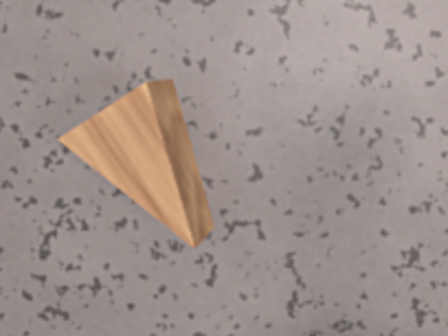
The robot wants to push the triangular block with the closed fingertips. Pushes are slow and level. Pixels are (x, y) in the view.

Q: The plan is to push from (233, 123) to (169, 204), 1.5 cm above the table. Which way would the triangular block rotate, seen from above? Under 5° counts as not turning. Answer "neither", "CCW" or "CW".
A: CW
